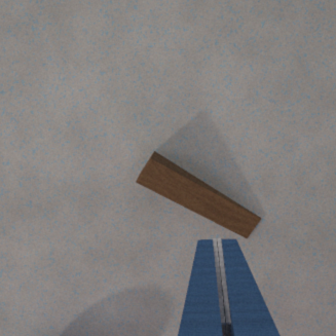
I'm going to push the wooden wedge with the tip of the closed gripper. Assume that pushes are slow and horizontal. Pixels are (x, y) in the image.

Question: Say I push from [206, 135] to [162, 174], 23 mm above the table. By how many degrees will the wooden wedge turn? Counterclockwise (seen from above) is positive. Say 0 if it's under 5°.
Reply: 18
